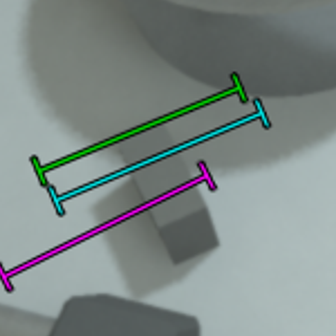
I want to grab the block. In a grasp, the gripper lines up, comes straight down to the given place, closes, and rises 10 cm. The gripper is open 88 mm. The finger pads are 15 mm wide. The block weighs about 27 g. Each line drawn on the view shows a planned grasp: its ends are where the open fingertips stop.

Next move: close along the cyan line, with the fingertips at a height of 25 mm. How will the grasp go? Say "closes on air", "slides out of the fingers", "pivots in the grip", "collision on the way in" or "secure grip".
secure grip
